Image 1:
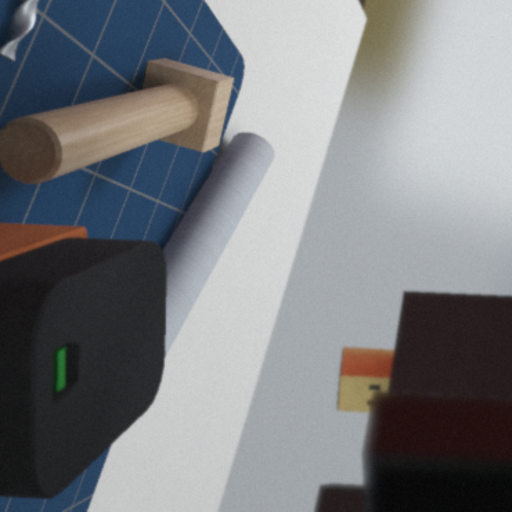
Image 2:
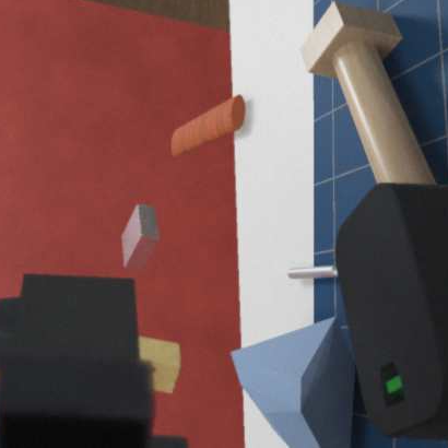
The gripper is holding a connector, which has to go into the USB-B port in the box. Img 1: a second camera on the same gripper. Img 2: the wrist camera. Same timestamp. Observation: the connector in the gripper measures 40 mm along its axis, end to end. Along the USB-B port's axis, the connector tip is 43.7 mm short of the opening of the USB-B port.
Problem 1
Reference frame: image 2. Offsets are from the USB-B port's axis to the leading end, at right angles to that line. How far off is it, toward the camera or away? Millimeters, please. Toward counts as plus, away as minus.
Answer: -0.9 mm
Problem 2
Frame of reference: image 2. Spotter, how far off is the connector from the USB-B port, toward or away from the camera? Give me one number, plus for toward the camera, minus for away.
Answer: -0.9 mm
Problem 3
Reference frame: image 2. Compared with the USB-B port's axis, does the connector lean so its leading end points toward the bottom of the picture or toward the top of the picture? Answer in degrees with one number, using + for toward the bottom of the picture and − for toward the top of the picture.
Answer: 8
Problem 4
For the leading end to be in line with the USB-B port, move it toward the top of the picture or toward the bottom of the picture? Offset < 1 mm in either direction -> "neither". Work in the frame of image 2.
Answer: down
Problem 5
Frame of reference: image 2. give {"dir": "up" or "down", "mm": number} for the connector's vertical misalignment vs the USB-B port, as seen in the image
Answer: {"dir": "up", "mm": 1.5}
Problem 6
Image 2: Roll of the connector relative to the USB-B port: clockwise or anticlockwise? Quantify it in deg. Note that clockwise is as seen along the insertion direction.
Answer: 26 degrees anticlockwise
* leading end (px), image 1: (339, 375)
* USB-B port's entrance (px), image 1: (66, 369)
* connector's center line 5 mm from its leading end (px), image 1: (370, 377)
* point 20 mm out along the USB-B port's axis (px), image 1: (190, 375)
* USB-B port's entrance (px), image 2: (390, 384)
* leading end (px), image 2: (176, 366)
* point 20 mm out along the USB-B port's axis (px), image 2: (292, 379)
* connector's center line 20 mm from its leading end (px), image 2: (81, 348)
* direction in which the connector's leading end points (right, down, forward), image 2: [0.98, 0.17, -0.04]
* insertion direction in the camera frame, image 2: [1.00, 0.04, -0.01]
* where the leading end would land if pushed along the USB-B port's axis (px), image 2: (387, 376)
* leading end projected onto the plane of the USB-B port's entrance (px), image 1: (71, 363)
